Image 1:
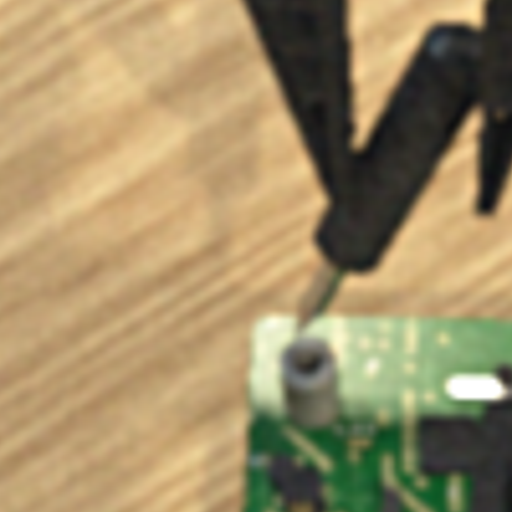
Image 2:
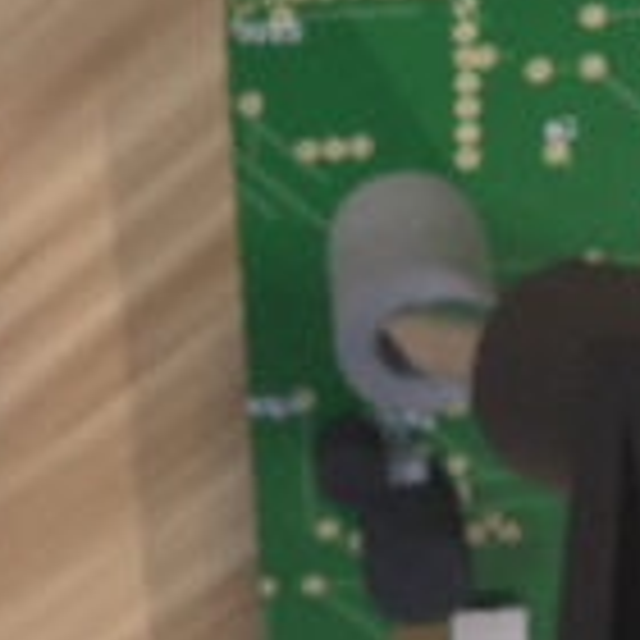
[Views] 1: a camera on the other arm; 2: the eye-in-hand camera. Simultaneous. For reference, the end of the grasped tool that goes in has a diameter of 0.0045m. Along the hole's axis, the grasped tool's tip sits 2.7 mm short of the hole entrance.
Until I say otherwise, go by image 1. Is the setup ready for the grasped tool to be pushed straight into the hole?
No. Tilt the grasped tool's rear end 27 deg left and 14 deg towards the camera, pivoting on its leading end. Move the grasped tool 1.6 mm right and 3.3 mm towards the camera. Then guide it straight in.
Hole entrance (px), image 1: [307, 360]
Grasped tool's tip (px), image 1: [295, 335]
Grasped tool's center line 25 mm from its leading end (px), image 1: [361, 222]
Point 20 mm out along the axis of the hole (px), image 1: [301, 294]
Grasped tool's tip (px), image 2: [387, 322]
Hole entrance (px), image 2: [420, 345]
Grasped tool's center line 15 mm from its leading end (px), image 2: [523, 360]
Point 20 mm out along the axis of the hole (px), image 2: [447, 528]
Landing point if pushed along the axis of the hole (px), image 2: [384, 300]
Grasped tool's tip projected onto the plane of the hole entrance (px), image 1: [296, 343]

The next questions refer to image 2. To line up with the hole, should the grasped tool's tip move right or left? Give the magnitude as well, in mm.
1.7 mm right

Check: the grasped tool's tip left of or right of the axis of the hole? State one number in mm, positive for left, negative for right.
+1.7
